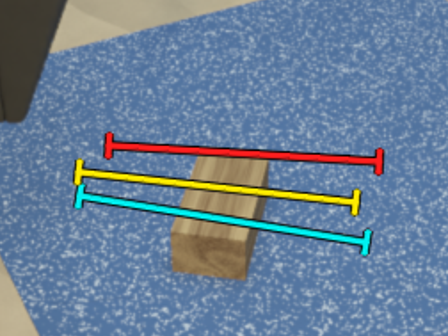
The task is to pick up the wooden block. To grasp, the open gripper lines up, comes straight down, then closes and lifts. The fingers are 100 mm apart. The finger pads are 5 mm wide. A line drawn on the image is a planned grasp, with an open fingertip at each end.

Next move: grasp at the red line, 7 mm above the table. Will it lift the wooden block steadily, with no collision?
No.
